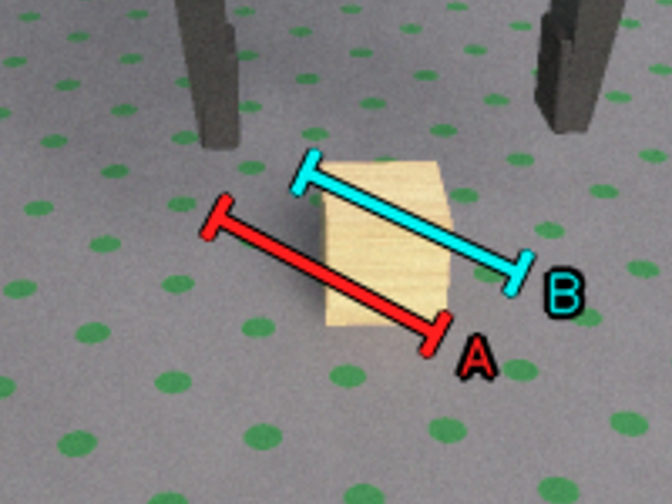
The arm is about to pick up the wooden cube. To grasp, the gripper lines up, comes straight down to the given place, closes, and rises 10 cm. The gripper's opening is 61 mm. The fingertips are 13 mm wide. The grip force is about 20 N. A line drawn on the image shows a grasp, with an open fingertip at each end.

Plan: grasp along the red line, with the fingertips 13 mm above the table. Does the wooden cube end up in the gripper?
No.
